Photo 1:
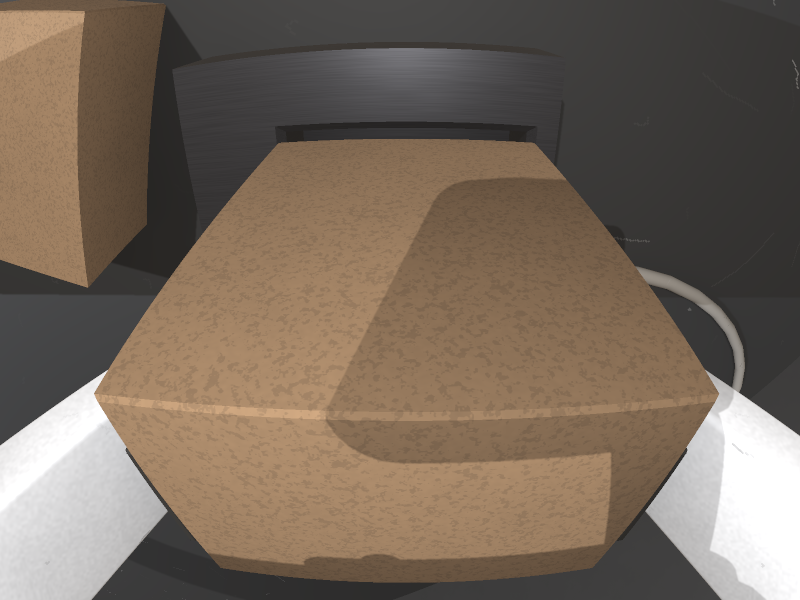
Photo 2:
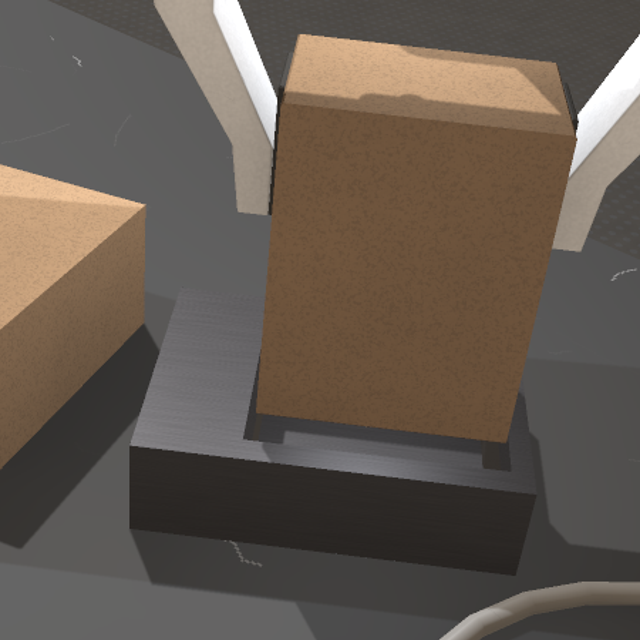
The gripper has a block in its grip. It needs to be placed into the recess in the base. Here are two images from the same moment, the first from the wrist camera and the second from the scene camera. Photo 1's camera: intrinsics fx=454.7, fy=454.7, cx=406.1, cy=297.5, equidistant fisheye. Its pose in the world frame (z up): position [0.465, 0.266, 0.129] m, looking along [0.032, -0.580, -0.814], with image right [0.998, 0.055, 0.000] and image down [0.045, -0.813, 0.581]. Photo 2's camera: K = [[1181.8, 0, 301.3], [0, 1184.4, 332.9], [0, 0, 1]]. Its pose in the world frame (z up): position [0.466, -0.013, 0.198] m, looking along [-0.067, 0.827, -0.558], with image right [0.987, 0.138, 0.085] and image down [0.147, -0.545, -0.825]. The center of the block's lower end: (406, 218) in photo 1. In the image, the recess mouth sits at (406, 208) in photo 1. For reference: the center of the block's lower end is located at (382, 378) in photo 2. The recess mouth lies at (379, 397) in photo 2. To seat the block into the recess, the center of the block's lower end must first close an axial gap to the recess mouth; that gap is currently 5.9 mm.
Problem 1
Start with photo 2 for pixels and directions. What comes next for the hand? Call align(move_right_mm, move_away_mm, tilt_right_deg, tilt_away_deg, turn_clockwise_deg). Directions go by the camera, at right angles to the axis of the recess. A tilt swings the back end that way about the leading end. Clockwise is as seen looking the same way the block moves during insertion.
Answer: align(-0.1, 0.1, 0, 0, 0)
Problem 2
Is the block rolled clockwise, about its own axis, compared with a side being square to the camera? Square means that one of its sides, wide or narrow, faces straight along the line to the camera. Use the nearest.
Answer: no
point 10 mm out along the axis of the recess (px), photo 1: (406, 225)
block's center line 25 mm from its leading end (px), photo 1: (406, 275)
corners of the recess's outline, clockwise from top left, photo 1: (283, 133), (528, 133), (511, 276), (301, 276)
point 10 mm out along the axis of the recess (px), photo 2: (384, 364)
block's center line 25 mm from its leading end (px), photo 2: (396, 290)
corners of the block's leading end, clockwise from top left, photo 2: (275, 321), (494, 347), (503, 442), (258, 413)
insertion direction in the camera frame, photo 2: [-0.09, 0.83, 0.56]
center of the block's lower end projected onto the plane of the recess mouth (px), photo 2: (379, 398)
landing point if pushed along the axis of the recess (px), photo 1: (406, 208)
